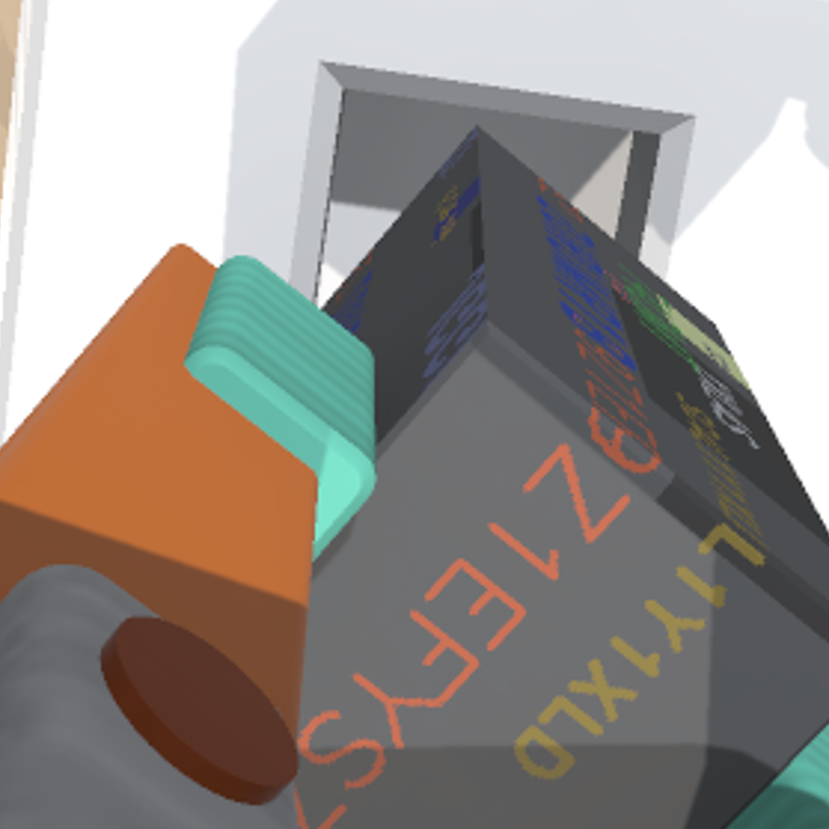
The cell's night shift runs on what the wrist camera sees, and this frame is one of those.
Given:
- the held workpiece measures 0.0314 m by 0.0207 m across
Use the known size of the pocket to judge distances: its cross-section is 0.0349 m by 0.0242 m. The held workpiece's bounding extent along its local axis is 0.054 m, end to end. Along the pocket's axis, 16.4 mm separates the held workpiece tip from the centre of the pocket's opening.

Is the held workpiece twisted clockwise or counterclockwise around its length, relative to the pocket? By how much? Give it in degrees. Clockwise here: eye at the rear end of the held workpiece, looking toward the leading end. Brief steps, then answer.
Across its leading end, its midline runs from (325, 302) to (559, 493)
Matched to the pocket, that would run from (292, 375) to (595, 421)
So it's rolled about 31° clockwise
Final answer: 31° clockwise

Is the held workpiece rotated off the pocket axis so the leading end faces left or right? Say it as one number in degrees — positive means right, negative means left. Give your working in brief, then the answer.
Leading end at (443, 398)
50 mm back along its center line: (431, 735)
If it were straight, that would be at (462, 742)
The difference has a component of 30.8 px left
At about 24.03 px/mm, that's 30.8 / 24.03 = 1.3 mm
Its rear end leans asin(1.3 / 50) = 1° that way, so its leading end points right
Final answer: 1

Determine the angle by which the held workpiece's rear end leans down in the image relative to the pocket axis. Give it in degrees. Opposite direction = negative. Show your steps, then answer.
Leading end at (443, 398)
50 mm back along its center line: (431, 735)
If it were straight, that would be at (462, 742)
The difference has a component of 5.8 px up in the image
At about 22.05 px/mm, that's 5.8 / 22.05 = 0.3 mm
Its rear end leans asin(0.3 / 50) = 0° that way
Final answer: 0

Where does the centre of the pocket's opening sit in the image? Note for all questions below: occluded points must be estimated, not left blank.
(467, 340)

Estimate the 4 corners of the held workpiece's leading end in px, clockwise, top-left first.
(476, 123), (714, 322), (412, 655), (181, 472)

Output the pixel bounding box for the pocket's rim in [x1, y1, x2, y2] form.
[280, 91, 665, 574]

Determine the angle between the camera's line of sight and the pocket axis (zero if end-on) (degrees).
15

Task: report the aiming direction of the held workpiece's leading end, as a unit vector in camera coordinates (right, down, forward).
[0.05, -0.22, 0.97]

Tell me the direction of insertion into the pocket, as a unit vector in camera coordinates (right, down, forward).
[0.02, -0.23, 0.97]

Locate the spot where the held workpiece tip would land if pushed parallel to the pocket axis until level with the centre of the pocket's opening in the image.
(440, 337)

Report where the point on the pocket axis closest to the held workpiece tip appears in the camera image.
(474, 402)
